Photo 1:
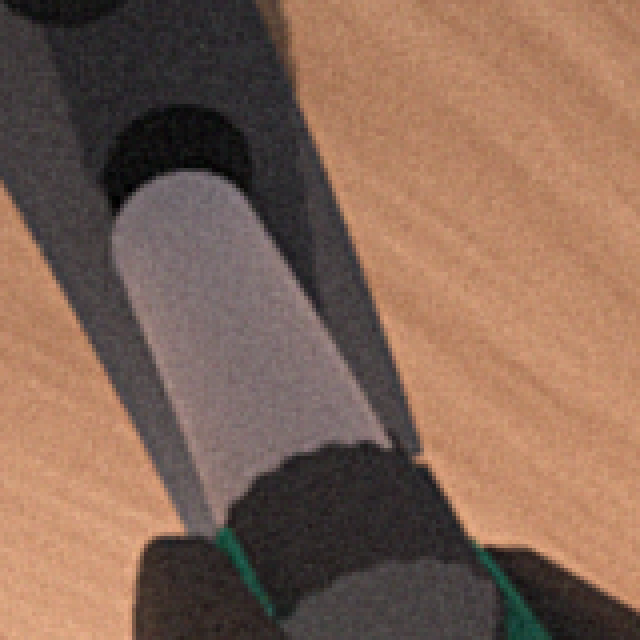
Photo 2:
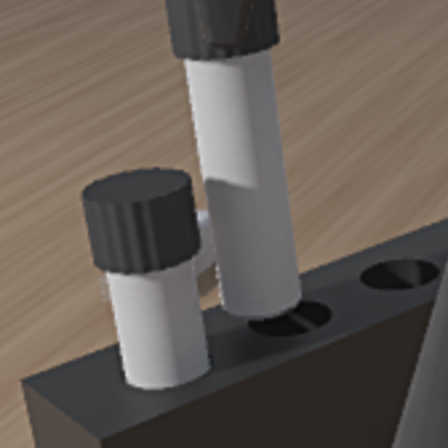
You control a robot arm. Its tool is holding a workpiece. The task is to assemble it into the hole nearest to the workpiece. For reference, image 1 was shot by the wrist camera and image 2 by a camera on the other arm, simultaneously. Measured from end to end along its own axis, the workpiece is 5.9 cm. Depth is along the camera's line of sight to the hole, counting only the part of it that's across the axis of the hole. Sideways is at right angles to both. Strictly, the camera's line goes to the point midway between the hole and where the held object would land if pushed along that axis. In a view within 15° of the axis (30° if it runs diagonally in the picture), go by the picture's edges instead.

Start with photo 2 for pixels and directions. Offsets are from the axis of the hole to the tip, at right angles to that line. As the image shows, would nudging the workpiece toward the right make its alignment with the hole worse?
No
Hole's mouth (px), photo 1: (179, 176)
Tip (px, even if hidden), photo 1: (181, 234)
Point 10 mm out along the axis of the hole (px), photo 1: (205, 221)
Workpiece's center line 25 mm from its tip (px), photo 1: (251, 372)
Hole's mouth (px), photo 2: (290, 318)
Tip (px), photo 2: (262, 304)
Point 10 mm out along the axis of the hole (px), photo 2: (283, 267)
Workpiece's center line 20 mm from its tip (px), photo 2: (247, 199)
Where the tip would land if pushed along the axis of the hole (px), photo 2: (264, 321)
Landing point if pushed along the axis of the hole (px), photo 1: (173, 218)
